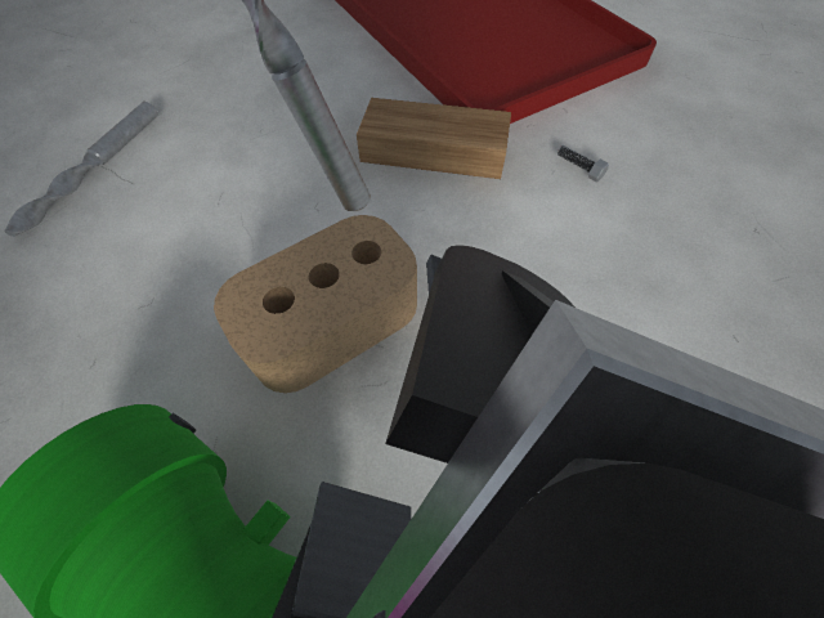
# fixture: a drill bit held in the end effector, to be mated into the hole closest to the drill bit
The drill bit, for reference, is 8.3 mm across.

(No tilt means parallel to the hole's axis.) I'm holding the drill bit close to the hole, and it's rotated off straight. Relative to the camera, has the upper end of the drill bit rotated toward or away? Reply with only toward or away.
away
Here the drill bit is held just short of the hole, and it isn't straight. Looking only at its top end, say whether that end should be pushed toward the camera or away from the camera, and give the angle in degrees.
Toward the camera, 9°
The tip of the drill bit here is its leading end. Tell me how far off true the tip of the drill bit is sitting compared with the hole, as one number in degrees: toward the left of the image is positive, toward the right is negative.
-15°
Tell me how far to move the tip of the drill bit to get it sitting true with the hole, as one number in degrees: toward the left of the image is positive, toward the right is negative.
15°
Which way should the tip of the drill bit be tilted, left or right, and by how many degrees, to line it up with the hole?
Left, 15 degrees
